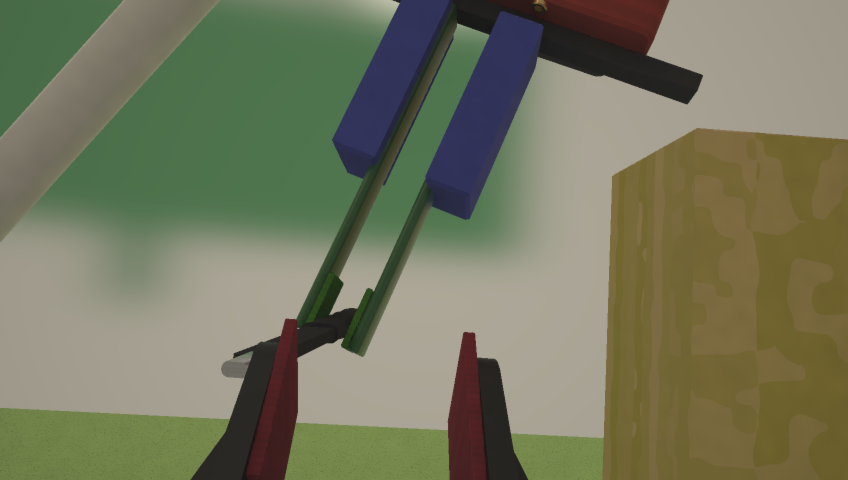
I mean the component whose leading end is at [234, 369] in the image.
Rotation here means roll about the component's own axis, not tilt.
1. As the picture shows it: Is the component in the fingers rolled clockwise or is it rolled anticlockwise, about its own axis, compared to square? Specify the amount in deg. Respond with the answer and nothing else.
19° anticlockwise

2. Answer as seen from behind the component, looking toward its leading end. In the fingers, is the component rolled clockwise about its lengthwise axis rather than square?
Yes

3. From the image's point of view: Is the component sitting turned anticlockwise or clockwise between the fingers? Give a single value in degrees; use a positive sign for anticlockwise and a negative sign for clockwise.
19
